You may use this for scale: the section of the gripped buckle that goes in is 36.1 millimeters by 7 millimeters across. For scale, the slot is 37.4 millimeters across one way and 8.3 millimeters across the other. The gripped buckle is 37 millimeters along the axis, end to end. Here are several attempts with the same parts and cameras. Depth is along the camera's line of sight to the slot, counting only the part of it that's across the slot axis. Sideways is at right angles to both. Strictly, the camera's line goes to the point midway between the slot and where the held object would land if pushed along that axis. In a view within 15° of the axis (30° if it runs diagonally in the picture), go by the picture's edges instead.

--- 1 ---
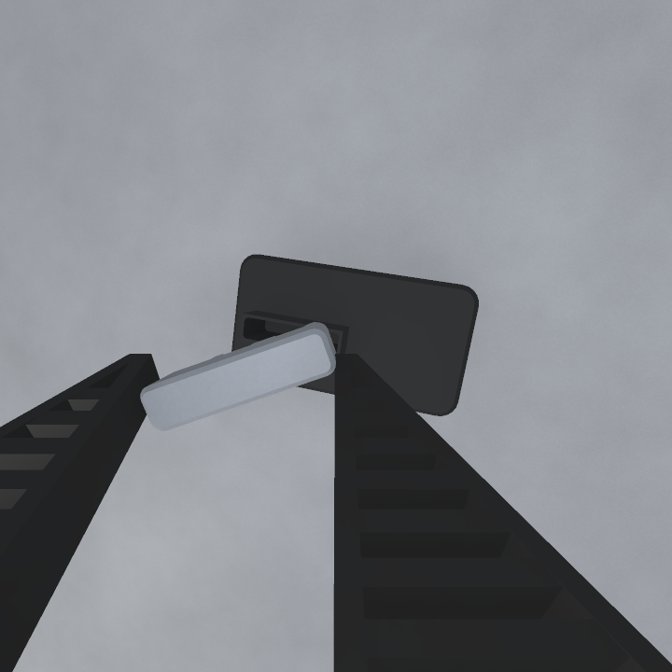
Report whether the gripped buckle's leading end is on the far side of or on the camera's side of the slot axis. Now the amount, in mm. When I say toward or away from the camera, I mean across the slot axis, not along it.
camera's side, 3.5 mm

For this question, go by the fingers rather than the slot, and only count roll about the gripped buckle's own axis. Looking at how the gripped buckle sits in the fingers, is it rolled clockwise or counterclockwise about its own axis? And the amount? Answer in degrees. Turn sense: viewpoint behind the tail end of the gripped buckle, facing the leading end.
counterclockwise, 19 degrees

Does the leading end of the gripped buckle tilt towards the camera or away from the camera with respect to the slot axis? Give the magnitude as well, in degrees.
away, 11 degrees
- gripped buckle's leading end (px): (268, 350)
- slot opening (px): (289, 335)
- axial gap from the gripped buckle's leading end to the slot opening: 31.4 mm

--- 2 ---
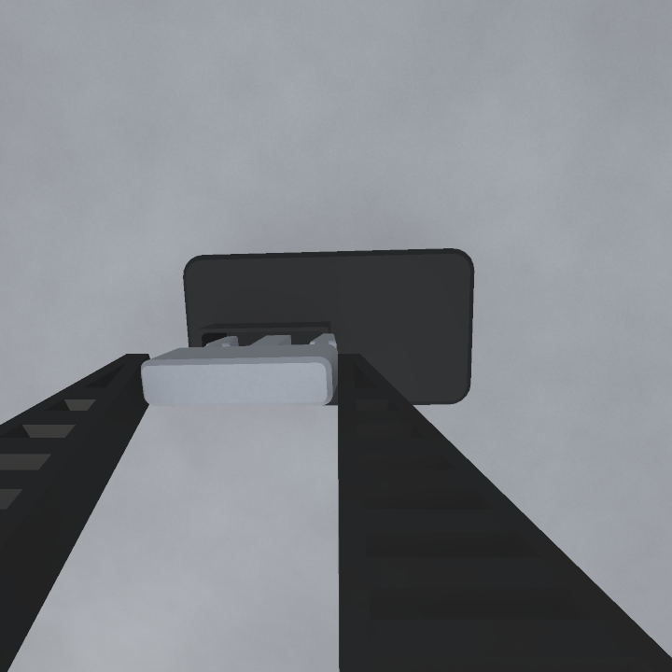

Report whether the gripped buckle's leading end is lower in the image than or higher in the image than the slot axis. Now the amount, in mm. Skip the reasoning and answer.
higher, 0.3 mm

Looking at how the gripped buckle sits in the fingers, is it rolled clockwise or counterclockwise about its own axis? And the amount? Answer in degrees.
counterclockwise, 3 degrees

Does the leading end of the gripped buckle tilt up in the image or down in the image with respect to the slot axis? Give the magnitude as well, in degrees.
up, 1 degree
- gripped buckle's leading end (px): (279, 346)
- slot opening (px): (262, 345)
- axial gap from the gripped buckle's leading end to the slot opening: 2.9 mm

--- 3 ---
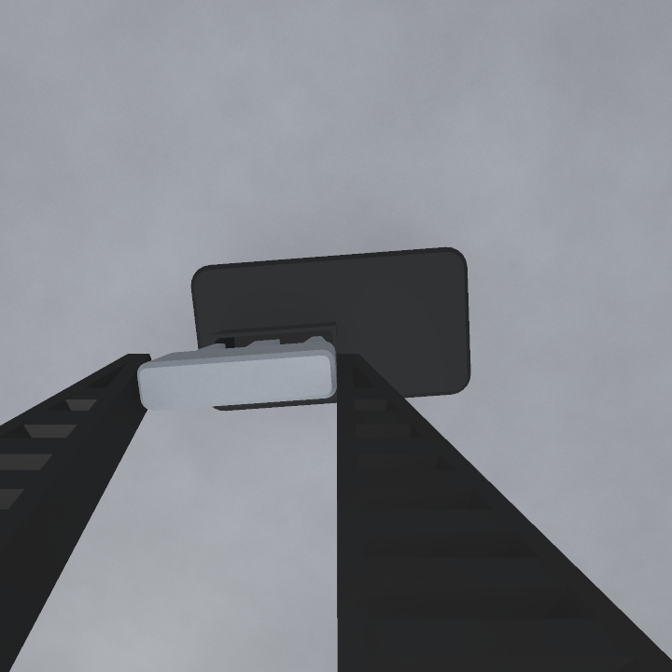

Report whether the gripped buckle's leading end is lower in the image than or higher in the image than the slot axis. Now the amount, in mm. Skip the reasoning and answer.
lower, 0.1 mm

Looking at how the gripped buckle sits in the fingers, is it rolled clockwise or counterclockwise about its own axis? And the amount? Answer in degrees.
counterclockwise, 4 degrees

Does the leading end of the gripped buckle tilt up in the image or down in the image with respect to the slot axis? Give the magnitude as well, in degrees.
0 degrees
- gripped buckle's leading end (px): (268, 351)
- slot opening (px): (274, 347)

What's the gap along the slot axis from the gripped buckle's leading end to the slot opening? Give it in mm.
Unclear from nearly end-on: probably 5 to 18 mm. A look from the side would settle it.

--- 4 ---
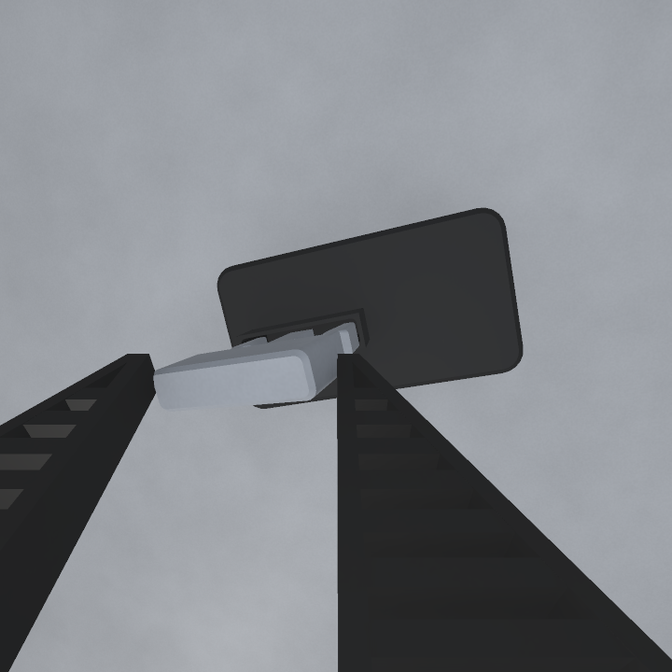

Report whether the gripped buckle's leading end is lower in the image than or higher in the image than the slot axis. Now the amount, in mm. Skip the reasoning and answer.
higher, 1.3 mm

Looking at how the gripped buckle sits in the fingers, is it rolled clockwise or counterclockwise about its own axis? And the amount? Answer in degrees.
counterclockwise, 13 degrees

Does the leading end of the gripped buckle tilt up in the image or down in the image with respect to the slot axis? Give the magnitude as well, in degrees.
up, 3 degrees
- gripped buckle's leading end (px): (305, 342)
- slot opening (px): (299, 342)
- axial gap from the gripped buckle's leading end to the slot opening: 6.2 mm

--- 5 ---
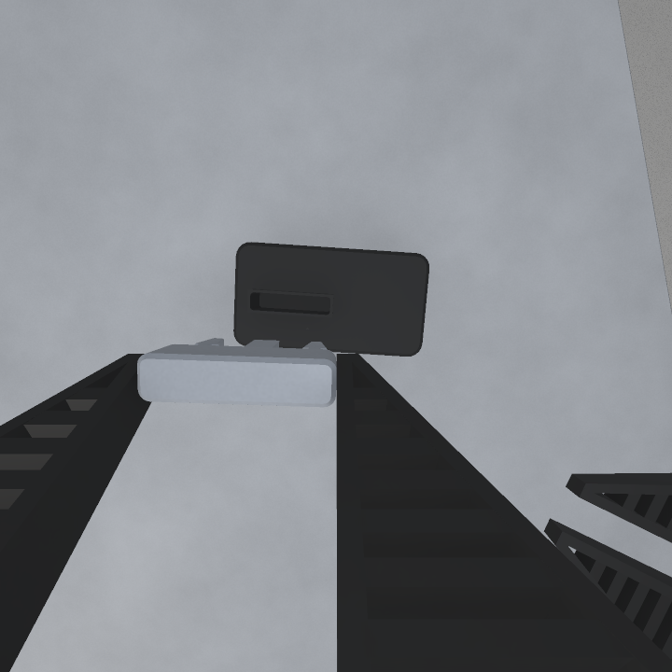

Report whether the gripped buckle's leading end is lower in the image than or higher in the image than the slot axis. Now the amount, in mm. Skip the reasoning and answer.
lower, 11.2 mm

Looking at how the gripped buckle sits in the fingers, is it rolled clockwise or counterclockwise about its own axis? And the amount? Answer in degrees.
clockwise, 2 degrees

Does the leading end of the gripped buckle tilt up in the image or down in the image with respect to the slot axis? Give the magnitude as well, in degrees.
0 degrees
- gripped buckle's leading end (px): (267, 351)
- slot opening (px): (290, 303)

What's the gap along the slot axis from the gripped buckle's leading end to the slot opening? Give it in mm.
Unclear from nearly end-on: probably 63 to 82 mm. A look from the side would settle it.

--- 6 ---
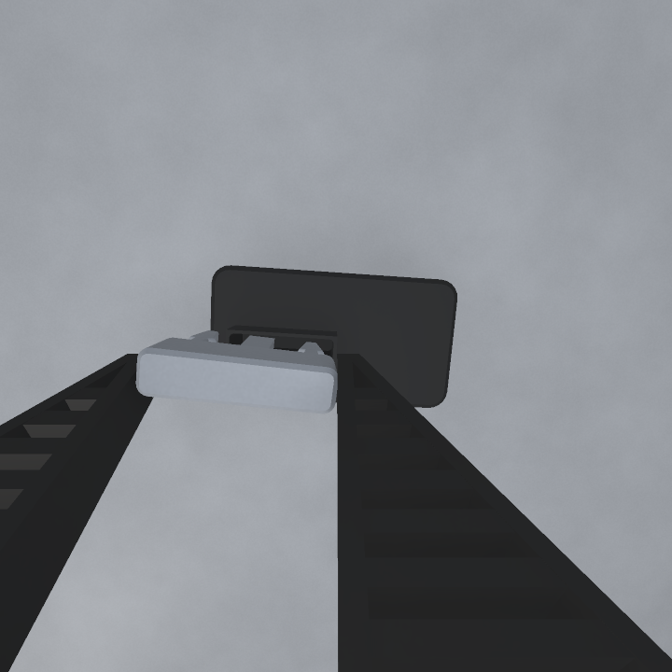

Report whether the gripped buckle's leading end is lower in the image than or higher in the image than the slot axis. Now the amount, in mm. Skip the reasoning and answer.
higher, 4.1 mm

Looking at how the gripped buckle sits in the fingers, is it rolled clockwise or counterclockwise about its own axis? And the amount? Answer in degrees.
clockwise, 7 degrees

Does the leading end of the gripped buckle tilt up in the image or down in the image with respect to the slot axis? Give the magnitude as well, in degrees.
up, 1 degree
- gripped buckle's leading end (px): (261, 348)
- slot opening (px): (281, 347)

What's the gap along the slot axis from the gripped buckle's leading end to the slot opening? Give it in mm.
Unclear from nearly end-on: probably 21 to 35 mm. A look from the side would settle it.

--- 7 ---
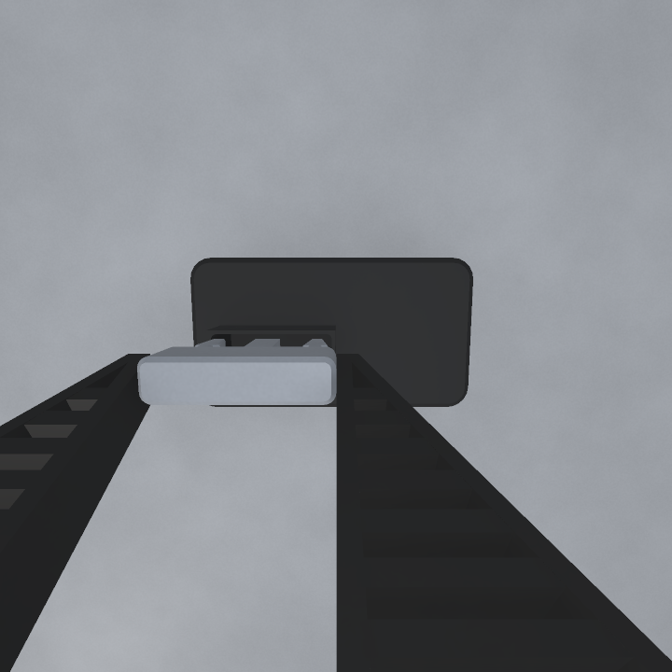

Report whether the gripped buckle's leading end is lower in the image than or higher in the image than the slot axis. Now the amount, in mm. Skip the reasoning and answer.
0.0 mm

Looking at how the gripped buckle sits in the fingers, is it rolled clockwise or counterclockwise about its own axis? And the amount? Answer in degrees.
0 degrees

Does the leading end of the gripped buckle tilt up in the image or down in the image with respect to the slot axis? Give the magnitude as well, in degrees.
0 degrees
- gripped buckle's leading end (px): (268, 350)
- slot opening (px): (271, 347)

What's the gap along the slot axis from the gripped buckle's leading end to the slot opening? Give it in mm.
Unclear from nearly end-on: probably 2 to 15 mm. A look from the side would settle it.

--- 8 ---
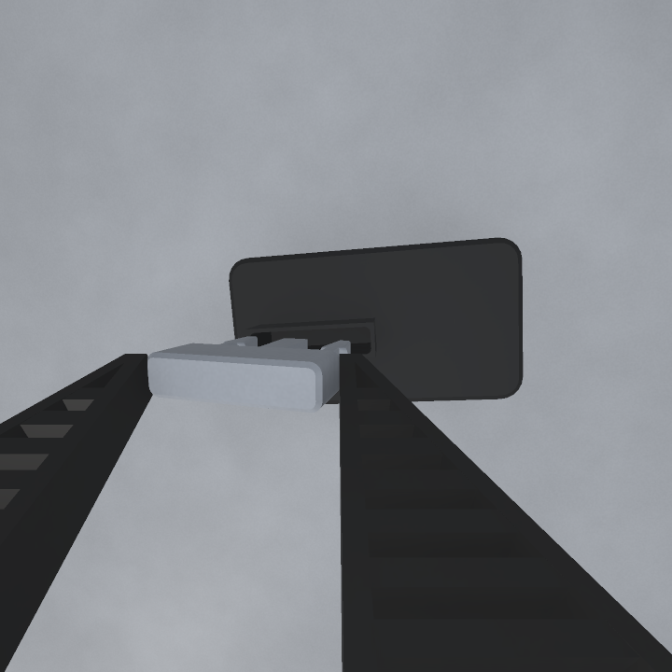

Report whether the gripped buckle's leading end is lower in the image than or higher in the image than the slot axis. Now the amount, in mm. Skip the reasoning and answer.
lower, 1.2 mm

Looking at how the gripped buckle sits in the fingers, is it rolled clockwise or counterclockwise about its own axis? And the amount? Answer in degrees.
0 degrees

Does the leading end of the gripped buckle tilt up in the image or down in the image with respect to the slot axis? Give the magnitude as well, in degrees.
0 degrees
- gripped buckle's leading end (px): (296, 350)
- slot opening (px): (309, 343)

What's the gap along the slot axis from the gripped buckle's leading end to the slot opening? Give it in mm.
Unclear from nearly end-on: probably 2 to 15 mm. A look from the side would settle it.
